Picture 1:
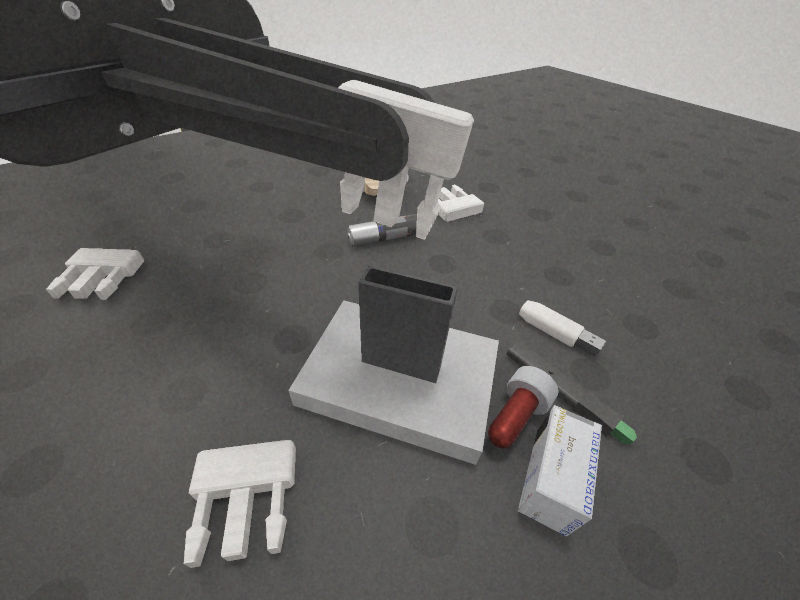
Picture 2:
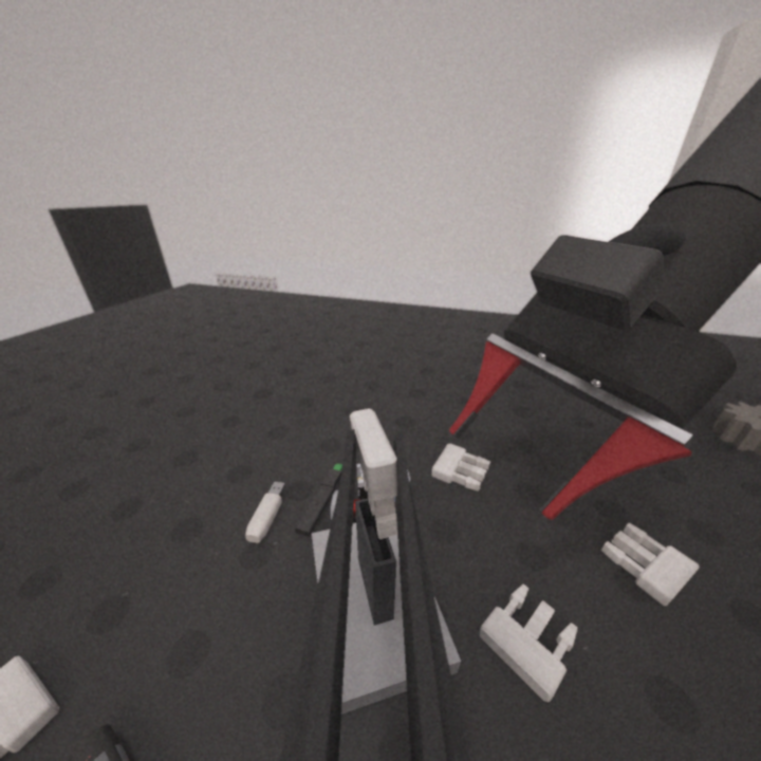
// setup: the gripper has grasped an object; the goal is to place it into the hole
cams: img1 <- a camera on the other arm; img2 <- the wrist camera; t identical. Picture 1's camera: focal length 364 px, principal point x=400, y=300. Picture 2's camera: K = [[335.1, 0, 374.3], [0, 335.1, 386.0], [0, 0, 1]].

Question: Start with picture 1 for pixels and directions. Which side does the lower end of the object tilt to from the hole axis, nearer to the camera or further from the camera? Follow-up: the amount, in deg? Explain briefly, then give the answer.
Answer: Lower end at x=386, y=220
30 mm back along its center line: x=402, y=124
If it were straight, that would be at x=388, y=123
The difference has a component of 1.3 px further from the camera
At about 1.32 px/mm, that's 1.3 / 1.32 = 1.0 mm
Its upper end leans asin(1.0 / 30) = 2° that way, so its lower end points nearer to the camera
Answer: 2° nearer
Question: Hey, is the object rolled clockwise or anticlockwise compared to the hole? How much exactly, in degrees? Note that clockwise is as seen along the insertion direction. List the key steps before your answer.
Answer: Across its lower end, its midline runs from x=345, y=207 to x=427, y=234
Matched to the hole, that would run from x=345, y=207 to x=428, y=234
So it's rolled about 2° clockwise
Answer: 2° clockwise
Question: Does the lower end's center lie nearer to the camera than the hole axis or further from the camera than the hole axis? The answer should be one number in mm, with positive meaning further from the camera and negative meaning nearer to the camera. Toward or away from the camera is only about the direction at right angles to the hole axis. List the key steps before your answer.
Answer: Picture 1: lower end at x=386, y=220, hole at x=408, y=284
Picture 2: lower end at x=379, y=508, hole at x=374, y=528
Let g be the gap along the axis, d the offset away from picture 1's camera, and s the offset to the right in picture 1
s ≈ -8.9 mm
In picture 1 it looks 19.9 mm out along the axis: 0.75 g + 0.67 d + 0.03 s = 19.9
In picture 2 it looks 7.4 mm out along the axis: 0.59 g - 0.4 d + 0.7 s = 7.4
Solving: g = 24.7 mm, d = 2.4 mm
Answer: 2.4
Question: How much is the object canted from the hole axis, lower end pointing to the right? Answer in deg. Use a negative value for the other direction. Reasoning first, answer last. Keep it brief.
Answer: Lower end at x=386, y=220
30 mm back along its center line: x=402, y=124
If it were straight, that would be at x=388, y=123
The difference has a component of 14.0 px to the right
At about 3.72 px/mm, that's 14.0 / 3.72 = 3.8 mm
Its upper end leans asin(3.8 / 30) = 7° that way, so its lower end points to the left
Answer: -7
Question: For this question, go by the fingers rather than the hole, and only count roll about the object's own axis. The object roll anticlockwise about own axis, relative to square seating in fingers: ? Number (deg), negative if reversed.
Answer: 13
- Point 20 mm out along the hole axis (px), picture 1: x=412, y=238
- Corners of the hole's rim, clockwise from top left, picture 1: x=370, y=267, x=453, y=287, x=449, y=301, x=363, y=280
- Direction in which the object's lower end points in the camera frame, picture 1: [-0.17, 0.72, 0.67]
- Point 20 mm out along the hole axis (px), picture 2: x=373, y=498
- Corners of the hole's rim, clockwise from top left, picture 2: x=358, y=502, x=372, y=499, x=392, y=558, x=375, y=562
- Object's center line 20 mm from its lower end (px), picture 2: x=374, y=468
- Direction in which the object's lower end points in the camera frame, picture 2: [0.10, 0.90, 0.43]
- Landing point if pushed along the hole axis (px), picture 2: x=379, y=546
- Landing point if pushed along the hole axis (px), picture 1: x=384, y=278
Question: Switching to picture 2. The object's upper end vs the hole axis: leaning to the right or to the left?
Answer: Left
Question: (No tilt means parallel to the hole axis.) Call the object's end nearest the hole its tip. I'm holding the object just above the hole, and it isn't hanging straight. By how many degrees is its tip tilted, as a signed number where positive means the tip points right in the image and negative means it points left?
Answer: 5°
